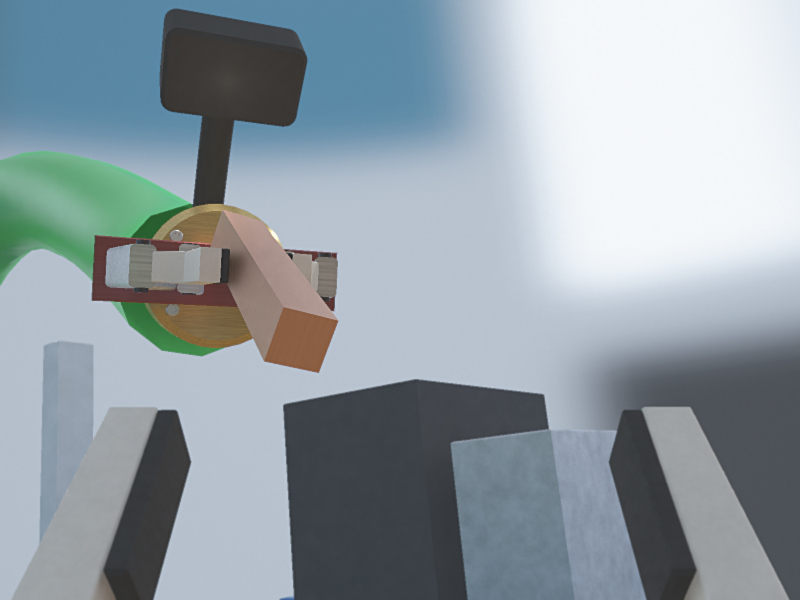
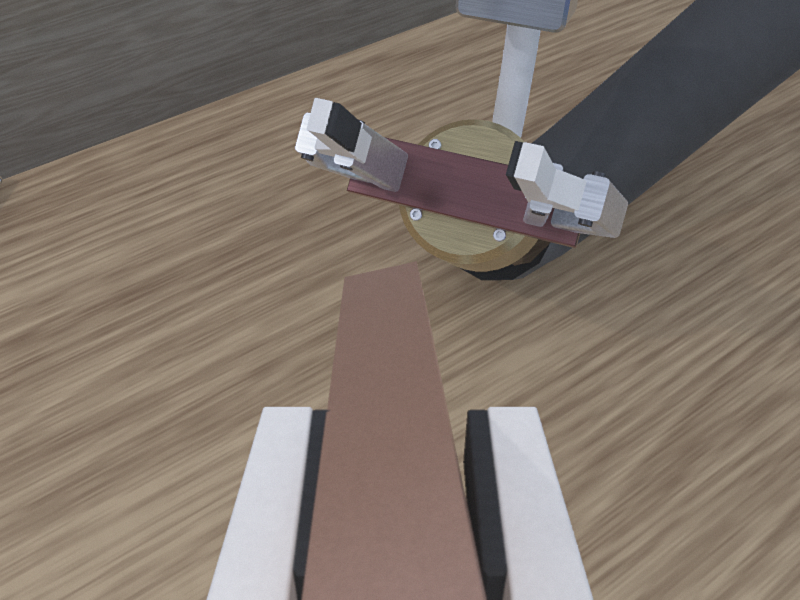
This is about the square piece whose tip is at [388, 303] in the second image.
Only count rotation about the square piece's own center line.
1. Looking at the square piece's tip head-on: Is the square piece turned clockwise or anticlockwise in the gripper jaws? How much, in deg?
clockwise, 12.3°
